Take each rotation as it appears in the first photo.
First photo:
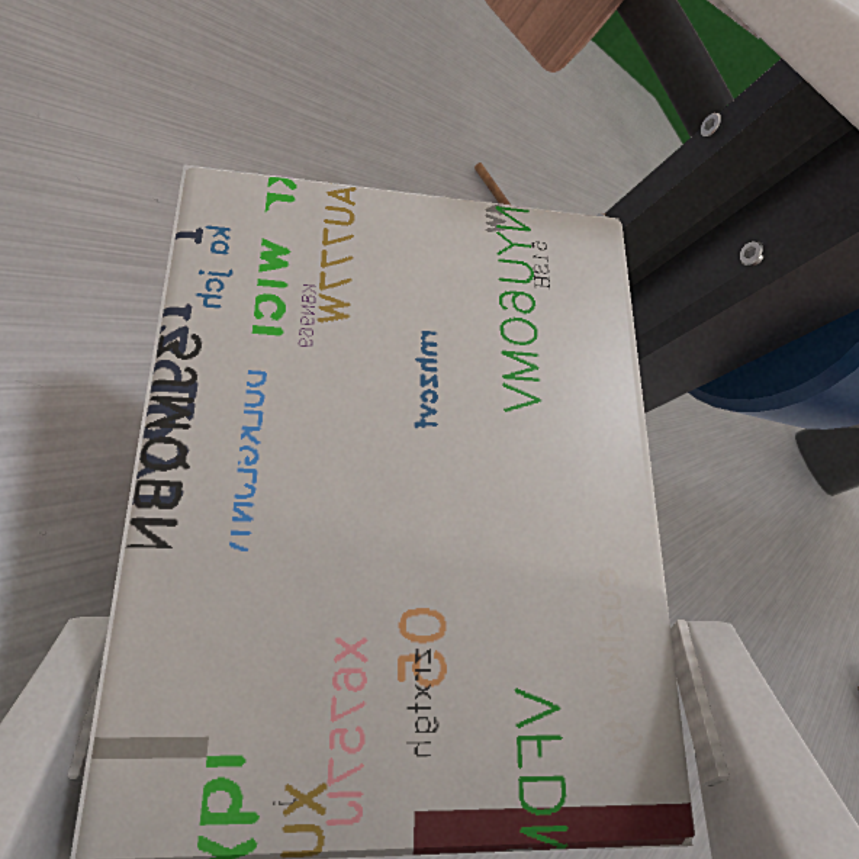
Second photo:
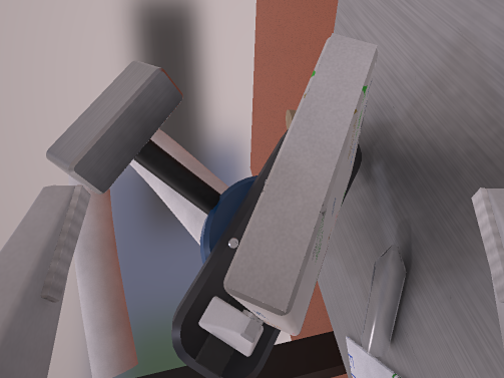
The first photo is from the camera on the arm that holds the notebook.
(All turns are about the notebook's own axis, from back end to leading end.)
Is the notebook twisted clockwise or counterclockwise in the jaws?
clockwise
